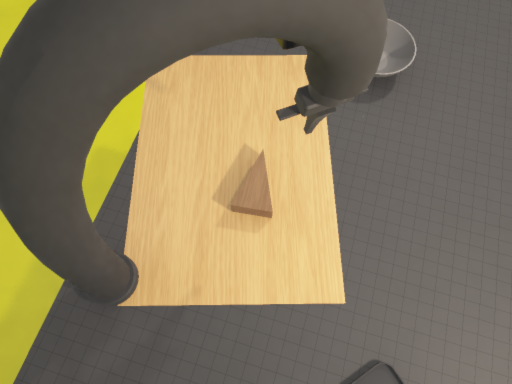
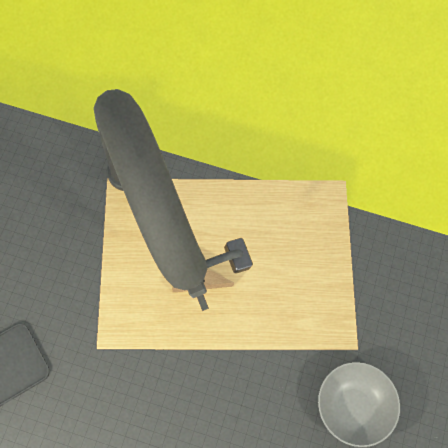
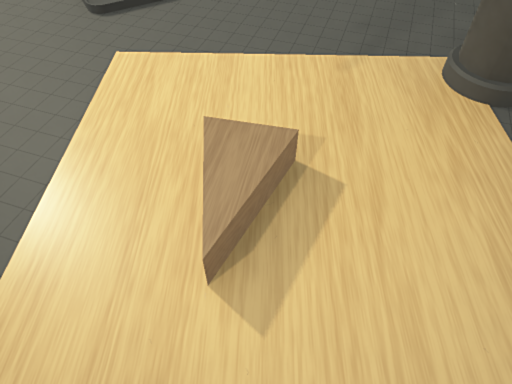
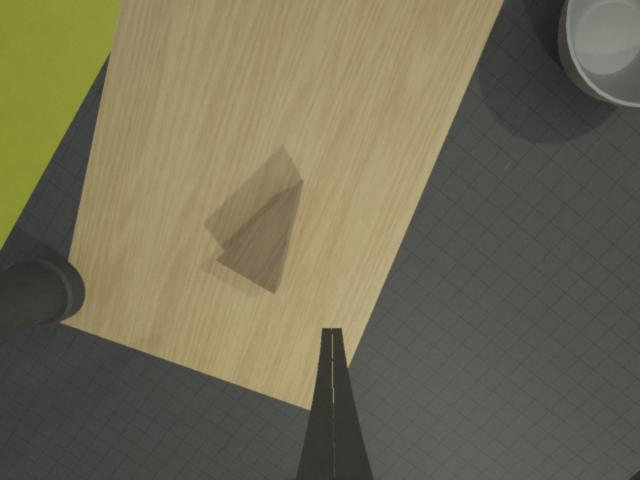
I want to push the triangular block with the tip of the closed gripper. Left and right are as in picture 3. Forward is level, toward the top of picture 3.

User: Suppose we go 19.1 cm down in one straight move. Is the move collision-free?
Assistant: Yes
